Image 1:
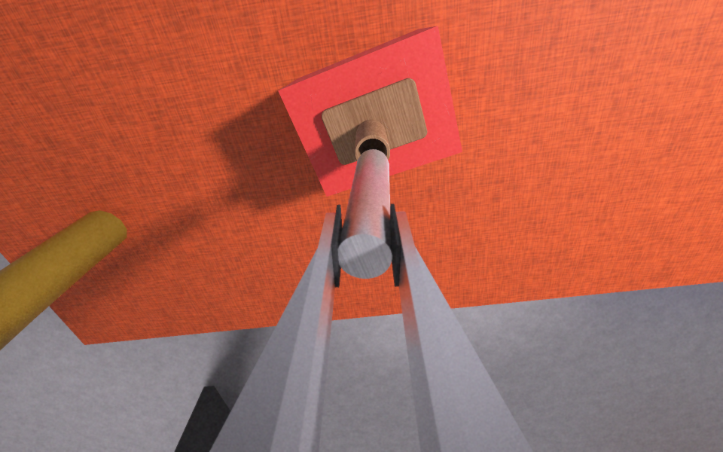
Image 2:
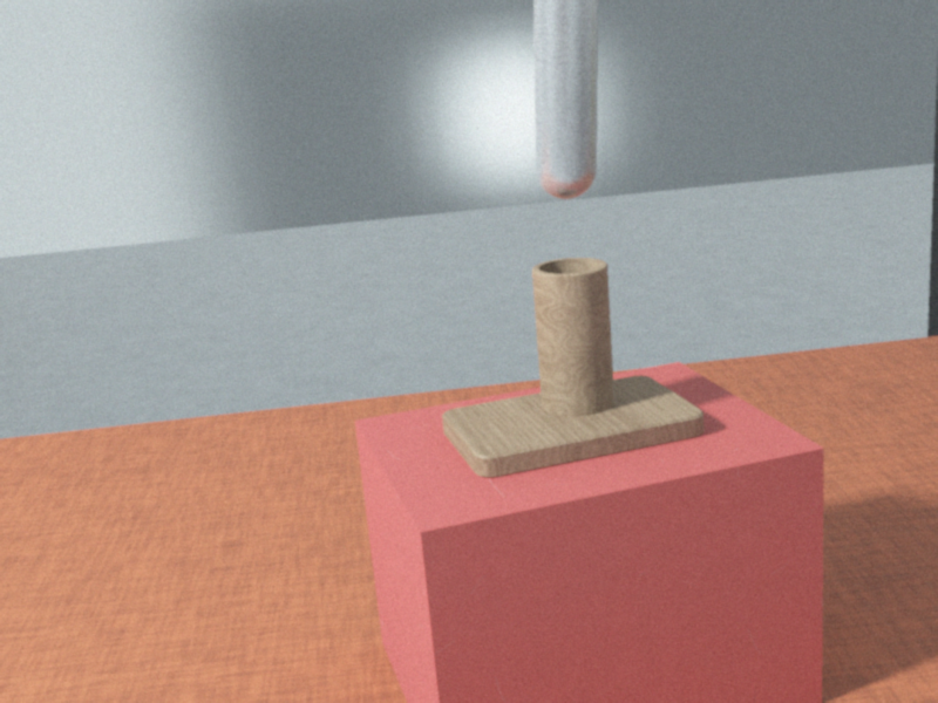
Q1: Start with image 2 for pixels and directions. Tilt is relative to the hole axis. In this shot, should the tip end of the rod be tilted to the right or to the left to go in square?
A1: It should be tilted to the right.
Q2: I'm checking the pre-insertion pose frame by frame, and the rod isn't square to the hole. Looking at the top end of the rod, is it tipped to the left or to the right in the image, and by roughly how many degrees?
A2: To the right, about 3°
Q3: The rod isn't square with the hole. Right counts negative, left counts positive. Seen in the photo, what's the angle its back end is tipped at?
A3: -3°
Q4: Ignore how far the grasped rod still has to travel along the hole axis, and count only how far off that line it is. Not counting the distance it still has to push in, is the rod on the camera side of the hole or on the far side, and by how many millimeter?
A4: On the camera side, 2.9 mm.
